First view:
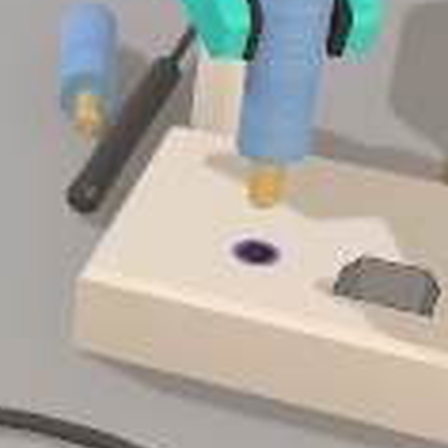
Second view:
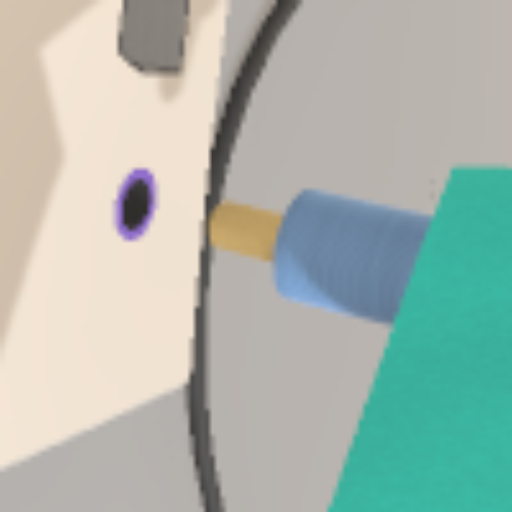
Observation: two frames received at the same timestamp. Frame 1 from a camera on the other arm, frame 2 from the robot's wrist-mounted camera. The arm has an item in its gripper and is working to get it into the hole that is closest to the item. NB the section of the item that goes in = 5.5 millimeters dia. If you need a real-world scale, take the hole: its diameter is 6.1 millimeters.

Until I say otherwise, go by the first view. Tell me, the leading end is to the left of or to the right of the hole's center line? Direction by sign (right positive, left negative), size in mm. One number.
0
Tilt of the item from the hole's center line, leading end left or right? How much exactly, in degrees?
Right, 1 degree
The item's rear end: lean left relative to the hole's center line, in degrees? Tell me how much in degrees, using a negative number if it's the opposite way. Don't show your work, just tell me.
1
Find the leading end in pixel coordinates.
(263,202)
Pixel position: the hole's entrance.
(256,252)
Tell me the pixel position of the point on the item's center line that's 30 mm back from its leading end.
(287,44)
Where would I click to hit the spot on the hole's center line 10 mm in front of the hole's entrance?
(264,204)
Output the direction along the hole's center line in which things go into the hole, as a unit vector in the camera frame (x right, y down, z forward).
[-0.02, 0.77, 0.64]
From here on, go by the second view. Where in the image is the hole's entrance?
(135,204)
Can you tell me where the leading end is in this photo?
(216,222)
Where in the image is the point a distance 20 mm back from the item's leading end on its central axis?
(375,262)
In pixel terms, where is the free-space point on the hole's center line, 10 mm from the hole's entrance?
(208,221)
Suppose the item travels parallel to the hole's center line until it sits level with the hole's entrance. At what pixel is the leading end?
(138,204)
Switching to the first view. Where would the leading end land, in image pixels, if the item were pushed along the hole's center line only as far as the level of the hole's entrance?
(254,254)
